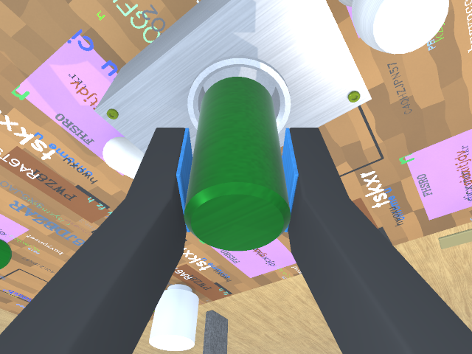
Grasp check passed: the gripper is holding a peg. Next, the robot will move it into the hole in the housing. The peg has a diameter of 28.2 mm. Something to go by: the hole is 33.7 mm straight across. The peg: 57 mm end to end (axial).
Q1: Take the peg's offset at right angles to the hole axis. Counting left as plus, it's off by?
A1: 0.7 mm
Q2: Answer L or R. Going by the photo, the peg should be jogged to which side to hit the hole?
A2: R
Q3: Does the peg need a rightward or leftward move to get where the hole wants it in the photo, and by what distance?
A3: Rightward, 0.7 mm
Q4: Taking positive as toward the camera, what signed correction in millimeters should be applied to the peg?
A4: -2.8 mm
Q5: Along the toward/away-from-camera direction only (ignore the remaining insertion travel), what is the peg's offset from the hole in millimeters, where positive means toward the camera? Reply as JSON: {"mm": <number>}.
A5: {"mm": 2.8}
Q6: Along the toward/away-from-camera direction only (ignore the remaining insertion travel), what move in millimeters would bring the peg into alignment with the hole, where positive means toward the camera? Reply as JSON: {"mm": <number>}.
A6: {"mm": -2.8}
